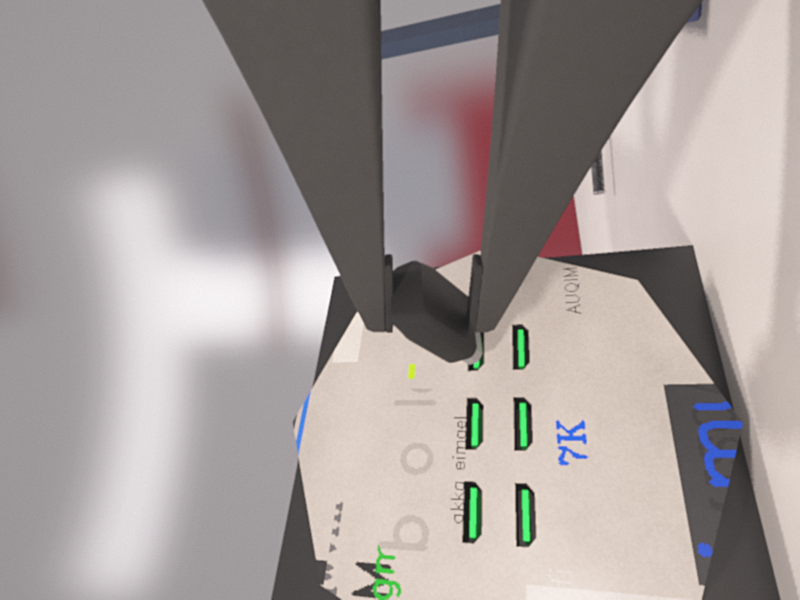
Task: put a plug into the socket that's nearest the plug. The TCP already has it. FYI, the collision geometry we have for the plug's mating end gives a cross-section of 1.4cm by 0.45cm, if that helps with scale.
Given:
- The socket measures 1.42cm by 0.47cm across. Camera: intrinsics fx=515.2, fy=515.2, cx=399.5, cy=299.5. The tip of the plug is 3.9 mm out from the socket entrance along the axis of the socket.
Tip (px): (473, 339)
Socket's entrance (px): (476, 348)
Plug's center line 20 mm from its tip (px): (437, 314)
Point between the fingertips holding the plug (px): (430, 326)
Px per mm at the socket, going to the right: 3.5
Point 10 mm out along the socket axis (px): (470, 331)
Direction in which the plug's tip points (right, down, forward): [0.57, 0.38, 0.73]
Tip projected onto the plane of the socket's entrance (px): (475, 345)
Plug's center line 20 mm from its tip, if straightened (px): (460, 303)
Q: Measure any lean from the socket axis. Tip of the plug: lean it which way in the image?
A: Left
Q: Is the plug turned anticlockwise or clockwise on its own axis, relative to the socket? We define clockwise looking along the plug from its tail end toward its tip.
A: Anticlockwise
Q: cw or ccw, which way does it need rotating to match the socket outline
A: cw
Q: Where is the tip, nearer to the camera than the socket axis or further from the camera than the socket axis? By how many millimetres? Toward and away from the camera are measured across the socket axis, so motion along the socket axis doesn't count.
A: 0.7 mm further
